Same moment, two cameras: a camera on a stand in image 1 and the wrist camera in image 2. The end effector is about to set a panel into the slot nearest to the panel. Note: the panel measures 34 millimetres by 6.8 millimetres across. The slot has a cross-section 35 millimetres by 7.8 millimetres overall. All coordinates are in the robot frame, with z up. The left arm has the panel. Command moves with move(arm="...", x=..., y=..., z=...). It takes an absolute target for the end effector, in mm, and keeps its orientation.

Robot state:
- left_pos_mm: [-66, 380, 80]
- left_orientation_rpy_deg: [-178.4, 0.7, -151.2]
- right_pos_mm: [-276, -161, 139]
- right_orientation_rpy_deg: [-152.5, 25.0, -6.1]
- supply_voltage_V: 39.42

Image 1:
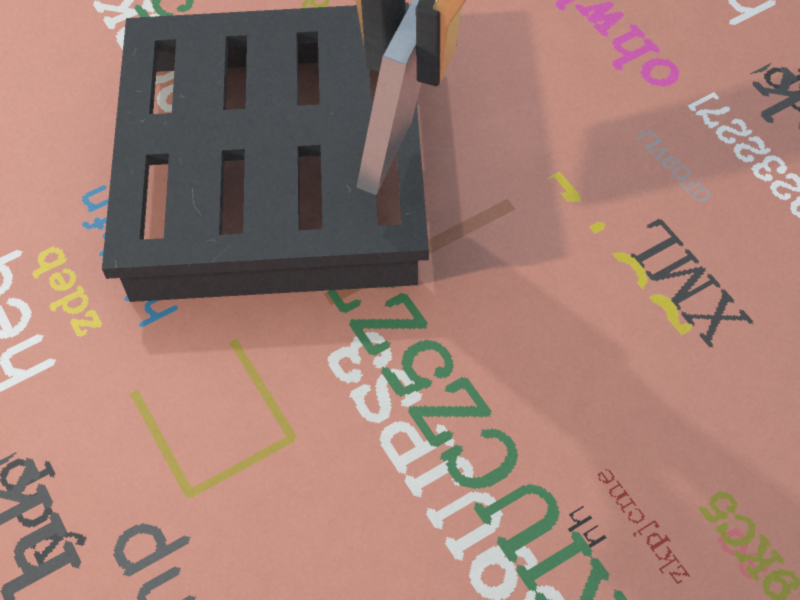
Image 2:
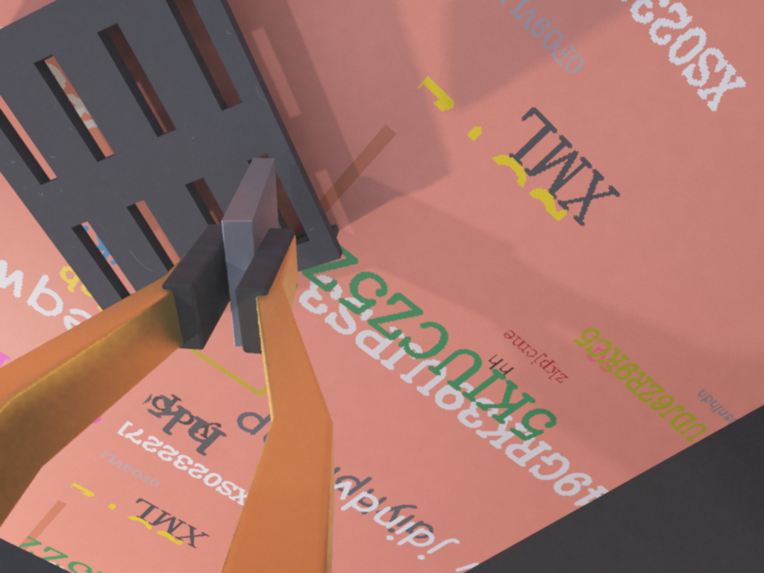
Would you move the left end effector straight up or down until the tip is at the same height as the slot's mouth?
move(arm="left", x=-66, y=380, z=69)
